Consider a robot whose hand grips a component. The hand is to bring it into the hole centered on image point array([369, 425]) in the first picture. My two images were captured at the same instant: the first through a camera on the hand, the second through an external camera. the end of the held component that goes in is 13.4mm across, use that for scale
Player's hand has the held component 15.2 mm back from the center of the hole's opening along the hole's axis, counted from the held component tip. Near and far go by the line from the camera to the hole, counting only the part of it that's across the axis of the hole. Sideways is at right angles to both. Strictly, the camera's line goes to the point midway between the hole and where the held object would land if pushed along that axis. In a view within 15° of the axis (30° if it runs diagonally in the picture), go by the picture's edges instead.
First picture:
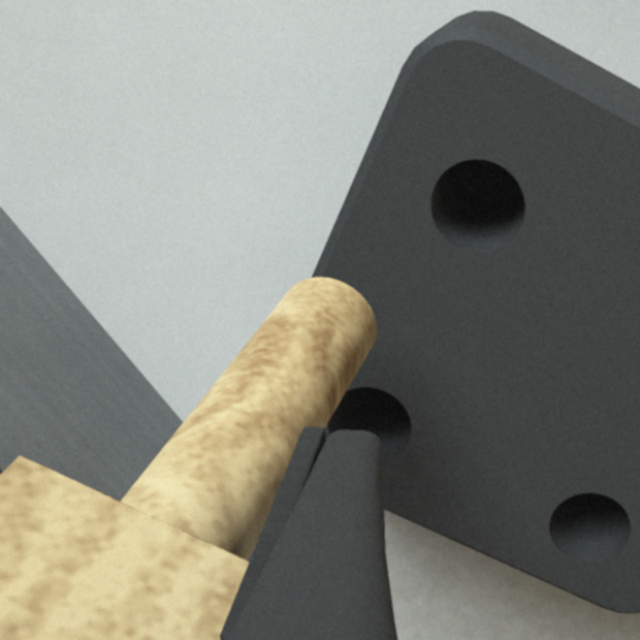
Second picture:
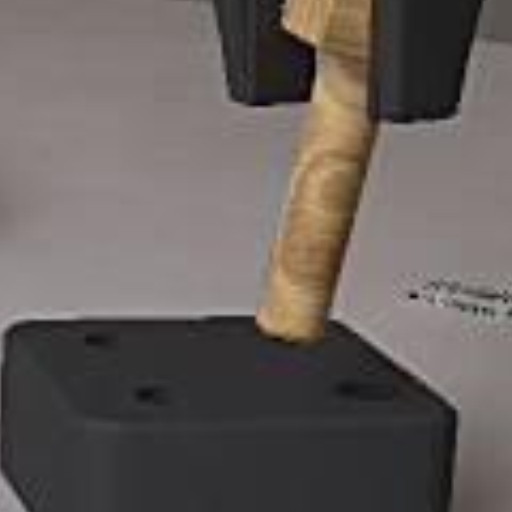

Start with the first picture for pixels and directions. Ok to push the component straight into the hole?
Not yet. Tilt the component's back end 10.3 deg to the near side, pivoting on its tip. Shift the component 12.1 mm right and 21.6 mm to the far side. Then slide it straight in.
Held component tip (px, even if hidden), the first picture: (332, 316)
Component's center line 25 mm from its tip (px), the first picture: (261, 420)
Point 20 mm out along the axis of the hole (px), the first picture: (341, 489)
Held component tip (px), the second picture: (287, 333)
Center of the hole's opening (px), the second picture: (370, 391)
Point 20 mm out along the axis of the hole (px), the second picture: (377, 292)
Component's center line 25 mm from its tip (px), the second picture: (320, 206)
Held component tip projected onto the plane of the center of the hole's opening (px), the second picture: (282, 410)
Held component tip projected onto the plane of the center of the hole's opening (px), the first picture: (356, 280)

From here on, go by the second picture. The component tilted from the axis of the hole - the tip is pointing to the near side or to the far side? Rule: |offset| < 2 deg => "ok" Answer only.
ok

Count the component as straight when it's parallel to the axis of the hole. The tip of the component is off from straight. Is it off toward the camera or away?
toward
